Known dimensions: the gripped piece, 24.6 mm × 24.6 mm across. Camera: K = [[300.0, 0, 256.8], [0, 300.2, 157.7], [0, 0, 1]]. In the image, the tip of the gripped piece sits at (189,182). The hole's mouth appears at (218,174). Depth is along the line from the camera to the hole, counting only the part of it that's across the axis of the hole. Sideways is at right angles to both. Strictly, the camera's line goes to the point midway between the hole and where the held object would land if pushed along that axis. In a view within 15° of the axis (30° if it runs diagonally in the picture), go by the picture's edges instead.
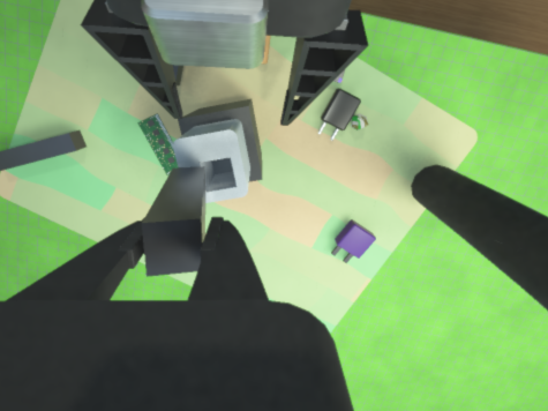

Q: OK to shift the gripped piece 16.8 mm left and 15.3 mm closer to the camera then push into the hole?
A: Not yet. That move goes the wrong way. Tilt the gripped piece's tail end 5.9° left and 9.1° farther from the camera, pivoting on its leading end. Turn it 9.8° counterclockwise, as seen from its tail end. Shift the gripped piece 16.8 mm right and 15.3 mm closer to the camera. Then slide it straight in.

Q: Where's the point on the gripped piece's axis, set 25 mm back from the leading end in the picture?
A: (187,191)

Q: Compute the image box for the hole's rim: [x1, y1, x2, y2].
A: [199, 157, 236, 191]

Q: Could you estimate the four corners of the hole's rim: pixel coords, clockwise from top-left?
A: (199,162), (230,157), (236,186), (206,191)

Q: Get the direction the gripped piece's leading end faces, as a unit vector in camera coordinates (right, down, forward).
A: [-0.16, -0.17, 0.97]

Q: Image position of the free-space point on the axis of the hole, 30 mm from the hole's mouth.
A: (212,188)

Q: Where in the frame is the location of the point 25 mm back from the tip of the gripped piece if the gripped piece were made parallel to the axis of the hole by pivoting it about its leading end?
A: (181,194)

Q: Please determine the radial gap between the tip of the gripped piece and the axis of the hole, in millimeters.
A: 22.7
